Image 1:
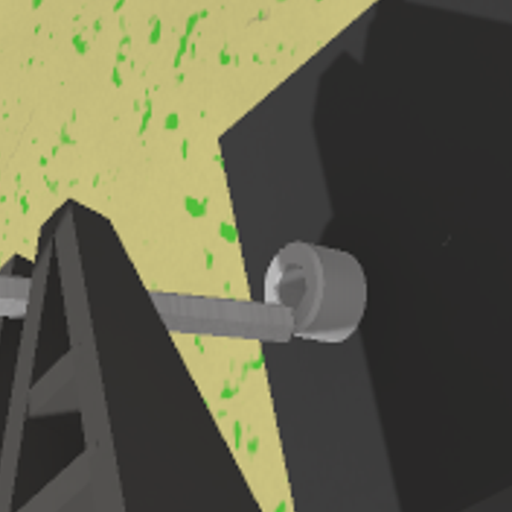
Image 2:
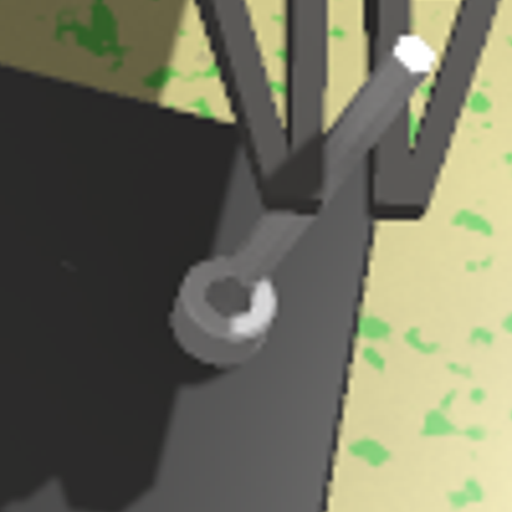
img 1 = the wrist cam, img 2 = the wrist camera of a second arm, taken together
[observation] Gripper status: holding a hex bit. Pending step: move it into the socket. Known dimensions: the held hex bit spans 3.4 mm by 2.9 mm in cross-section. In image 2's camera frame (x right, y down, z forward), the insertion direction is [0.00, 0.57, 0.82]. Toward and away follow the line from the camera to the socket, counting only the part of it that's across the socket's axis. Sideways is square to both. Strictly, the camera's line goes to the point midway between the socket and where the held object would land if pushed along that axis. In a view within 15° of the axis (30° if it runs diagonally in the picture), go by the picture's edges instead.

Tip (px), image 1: x=286, y=323
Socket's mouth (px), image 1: x=289, y=287
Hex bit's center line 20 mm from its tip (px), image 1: x=70, y=302
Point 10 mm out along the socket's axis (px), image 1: x=194, y=268
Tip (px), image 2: x=248, y=267
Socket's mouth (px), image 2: x=229, y=295
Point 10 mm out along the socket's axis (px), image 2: x=253, y=235
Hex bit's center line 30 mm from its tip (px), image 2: x=387, y=89
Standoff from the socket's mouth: 0 mm
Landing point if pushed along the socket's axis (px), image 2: x=247, y=269
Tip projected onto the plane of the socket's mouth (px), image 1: x=289, y=324

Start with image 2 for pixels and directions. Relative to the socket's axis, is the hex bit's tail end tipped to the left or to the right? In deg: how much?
Right, 8 degrees

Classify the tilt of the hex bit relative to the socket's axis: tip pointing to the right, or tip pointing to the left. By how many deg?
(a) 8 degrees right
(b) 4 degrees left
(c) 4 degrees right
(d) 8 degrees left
d

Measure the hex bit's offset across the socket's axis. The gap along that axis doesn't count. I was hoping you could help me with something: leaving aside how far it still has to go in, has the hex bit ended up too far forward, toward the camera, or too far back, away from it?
back

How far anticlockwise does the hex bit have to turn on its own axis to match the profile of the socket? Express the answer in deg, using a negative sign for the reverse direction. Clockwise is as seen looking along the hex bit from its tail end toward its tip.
+5

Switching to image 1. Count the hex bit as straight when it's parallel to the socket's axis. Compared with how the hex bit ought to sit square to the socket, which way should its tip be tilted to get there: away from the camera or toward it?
Away from the camera

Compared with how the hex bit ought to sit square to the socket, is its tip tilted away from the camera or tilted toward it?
Toward it

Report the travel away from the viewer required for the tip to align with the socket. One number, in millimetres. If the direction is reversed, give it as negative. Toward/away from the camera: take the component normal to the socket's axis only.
+1

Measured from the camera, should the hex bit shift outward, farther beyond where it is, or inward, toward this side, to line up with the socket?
Outward
